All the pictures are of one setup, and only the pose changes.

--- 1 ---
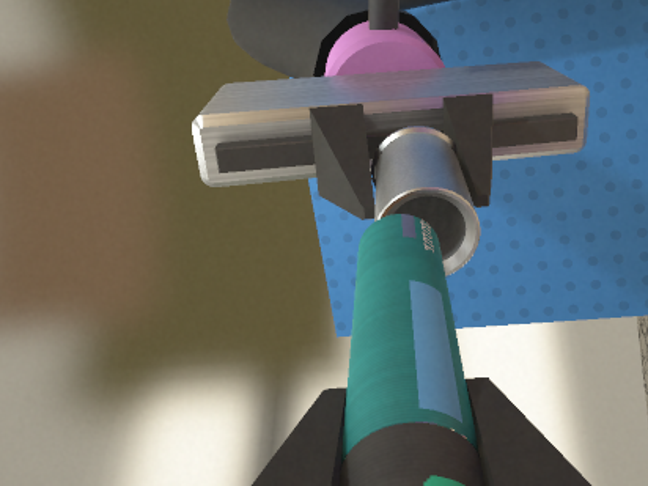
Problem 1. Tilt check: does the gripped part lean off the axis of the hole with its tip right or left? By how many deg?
0°

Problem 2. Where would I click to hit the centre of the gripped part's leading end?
(399, 248)

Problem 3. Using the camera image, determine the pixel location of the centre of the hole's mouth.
(427, 235)

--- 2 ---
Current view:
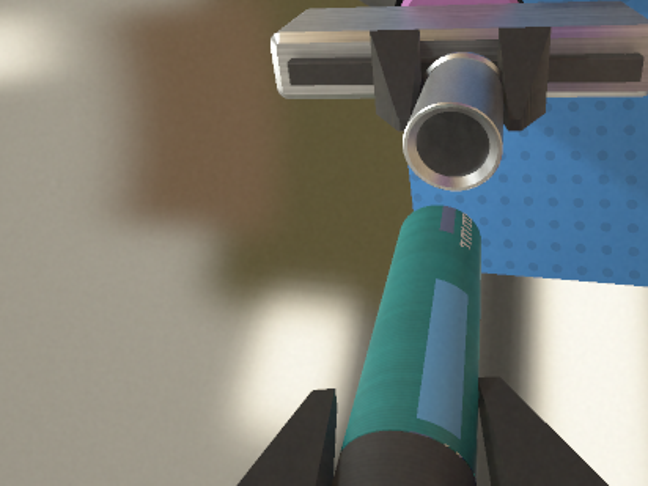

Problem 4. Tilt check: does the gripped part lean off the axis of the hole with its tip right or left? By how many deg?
left, 2°

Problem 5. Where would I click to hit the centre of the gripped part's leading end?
(440, 239)

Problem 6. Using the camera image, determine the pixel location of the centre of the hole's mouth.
(451, 148)

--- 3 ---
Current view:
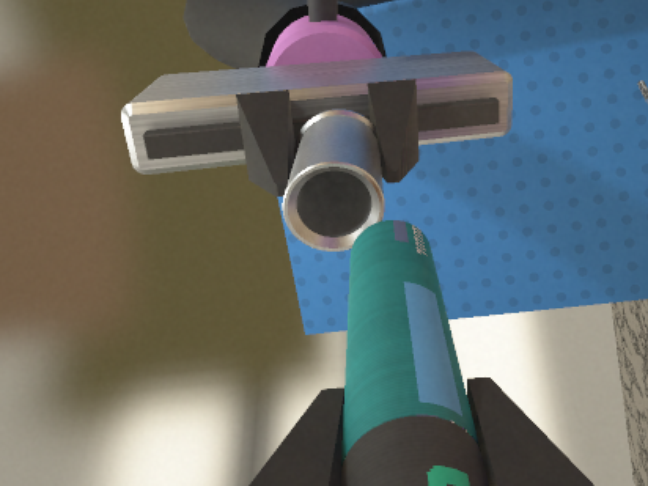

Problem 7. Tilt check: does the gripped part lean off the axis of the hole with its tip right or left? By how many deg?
0°

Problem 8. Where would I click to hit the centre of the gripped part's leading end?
(391, 255)

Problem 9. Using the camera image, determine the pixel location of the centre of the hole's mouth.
(334, 208)

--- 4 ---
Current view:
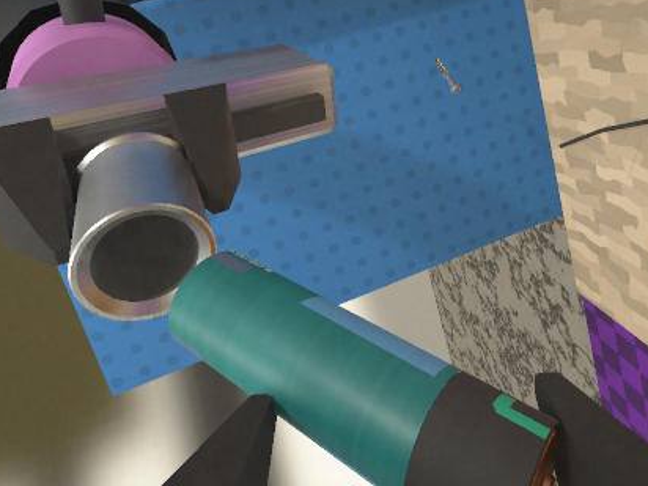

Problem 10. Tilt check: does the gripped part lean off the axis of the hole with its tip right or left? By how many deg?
left, 27°

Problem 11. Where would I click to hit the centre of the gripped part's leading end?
(211, 296)

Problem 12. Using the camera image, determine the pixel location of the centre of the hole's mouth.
(147, 264)
